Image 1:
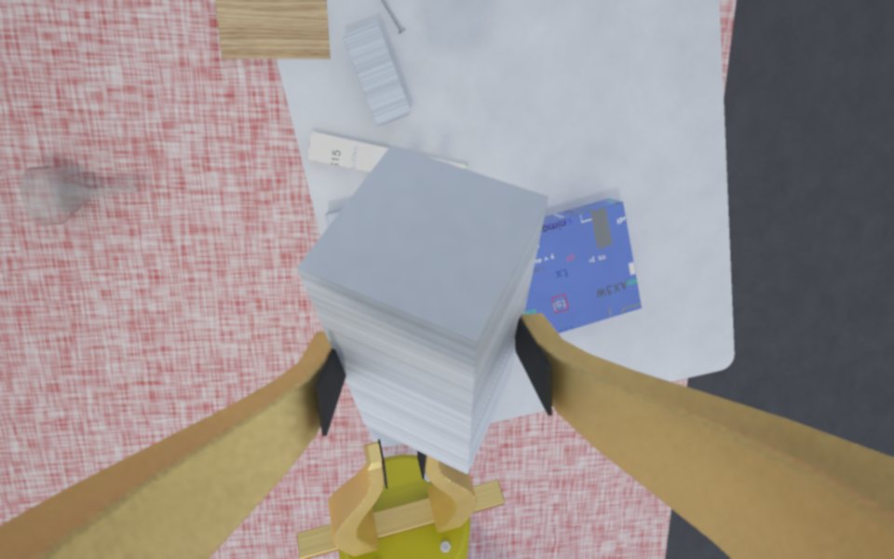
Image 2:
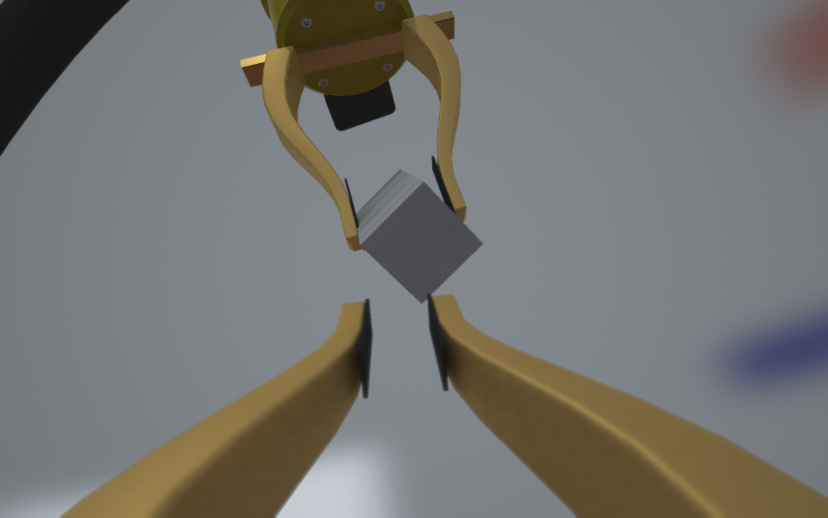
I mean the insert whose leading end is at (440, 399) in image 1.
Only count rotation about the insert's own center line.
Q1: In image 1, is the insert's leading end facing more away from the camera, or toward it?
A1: Away
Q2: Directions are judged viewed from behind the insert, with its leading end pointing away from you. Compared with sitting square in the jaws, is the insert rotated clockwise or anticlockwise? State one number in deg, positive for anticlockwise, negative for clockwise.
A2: -30.4
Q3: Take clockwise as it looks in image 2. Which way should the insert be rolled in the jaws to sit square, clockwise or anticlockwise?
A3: Clockwise
